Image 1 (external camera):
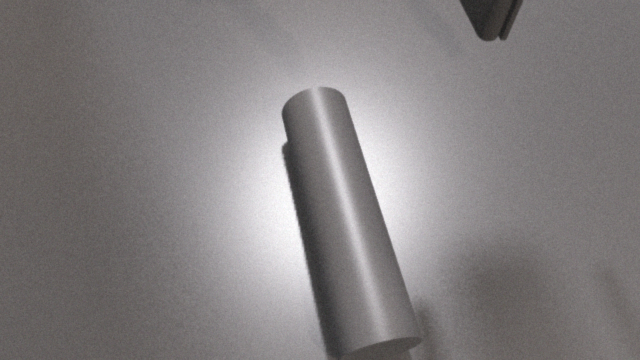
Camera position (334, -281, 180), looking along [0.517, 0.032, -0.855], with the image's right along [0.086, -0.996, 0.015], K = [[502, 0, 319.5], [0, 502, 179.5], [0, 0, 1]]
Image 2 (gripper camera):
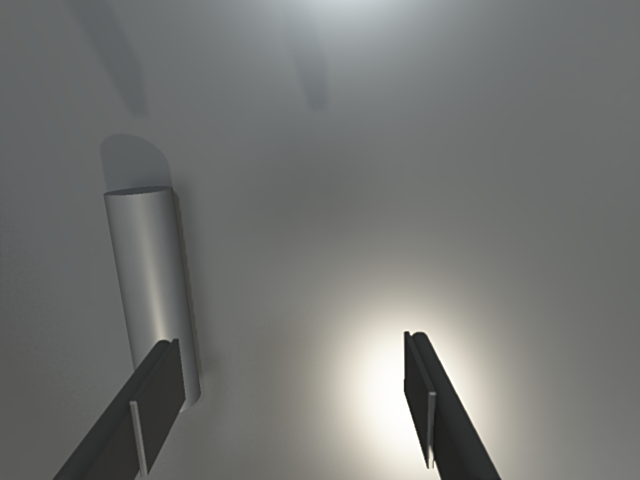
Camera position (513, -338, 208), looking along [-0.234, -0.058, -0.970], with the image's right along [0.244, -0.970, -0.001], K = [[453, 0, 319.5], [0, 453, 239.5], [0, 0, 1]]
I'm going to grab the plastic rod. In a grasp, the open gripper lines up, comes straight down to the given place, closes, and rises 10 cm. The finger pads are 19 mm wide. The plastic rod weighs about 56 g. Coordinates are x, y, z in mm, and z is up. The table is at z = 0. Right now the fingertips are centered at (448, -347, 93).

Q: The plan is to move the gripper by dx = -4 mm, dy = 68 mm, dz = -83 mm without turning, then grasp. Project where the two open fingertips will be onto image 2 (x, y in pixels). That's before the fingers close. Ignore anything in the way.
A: (86, 248) and (222, 244)

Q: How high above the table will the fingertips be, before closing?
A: 10 mm

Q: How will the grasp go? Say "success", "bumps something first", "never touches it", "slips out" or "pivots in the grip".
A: success

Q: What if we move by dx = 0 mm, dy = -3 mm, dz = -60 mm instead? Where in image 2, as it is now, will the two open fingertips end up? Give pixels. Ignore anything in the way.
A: (232, 294) and (383, 289)

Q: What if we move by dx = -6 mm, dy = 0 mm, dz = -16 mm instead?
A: (193, 359) and (388, 353)

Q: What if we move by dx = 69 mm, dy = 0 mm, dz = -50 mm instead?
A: (258, 123) and (434, 117)

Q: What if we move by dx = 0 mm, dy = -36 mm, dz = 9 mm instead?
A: (307, 417) and (541, 410)
